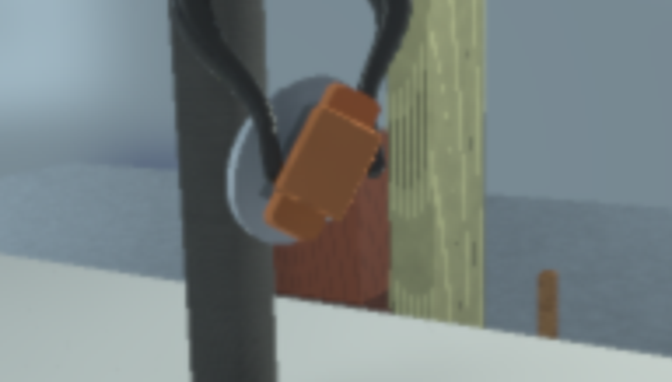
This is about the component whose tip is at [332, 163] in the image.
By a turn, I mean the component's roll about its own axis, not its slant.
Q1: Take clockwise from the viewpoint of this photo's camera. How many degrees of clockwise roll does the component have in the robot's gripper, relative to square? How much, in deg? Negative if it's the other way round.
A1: +30
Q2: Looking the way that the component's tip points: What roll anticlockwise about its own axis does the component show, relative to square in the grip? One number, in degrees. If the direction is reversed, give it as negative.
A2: +30
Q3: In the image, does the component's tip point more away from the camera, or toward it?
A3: toward
